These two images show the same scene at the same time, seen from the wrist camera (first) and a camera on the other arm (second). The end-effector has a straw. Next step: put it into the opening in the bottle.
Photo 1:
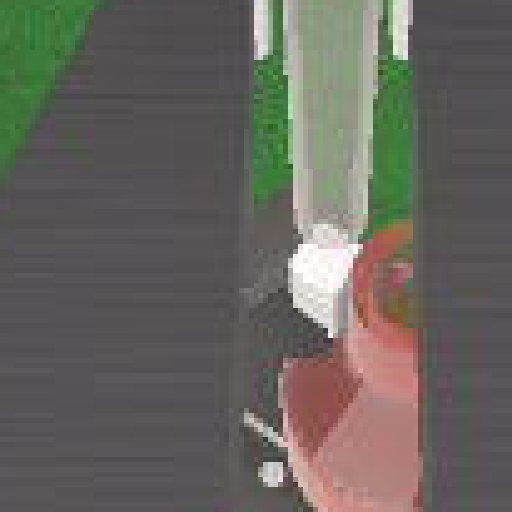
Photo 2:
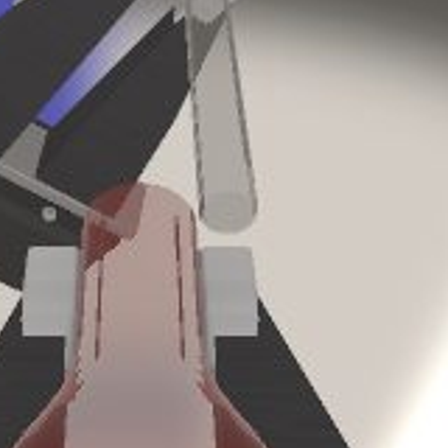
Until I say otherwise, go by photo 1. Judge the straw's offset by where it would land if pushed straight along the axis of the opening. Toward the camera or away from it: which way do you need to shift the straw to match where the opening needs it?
Toward

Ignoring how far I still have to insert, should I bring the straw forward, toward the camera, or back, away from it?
I should bring it forward.

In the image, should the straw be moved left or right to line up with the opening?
Right

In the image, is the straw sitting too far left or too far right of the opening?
Left

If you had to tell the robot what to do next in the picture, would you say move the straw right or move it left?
I'd say move it right.
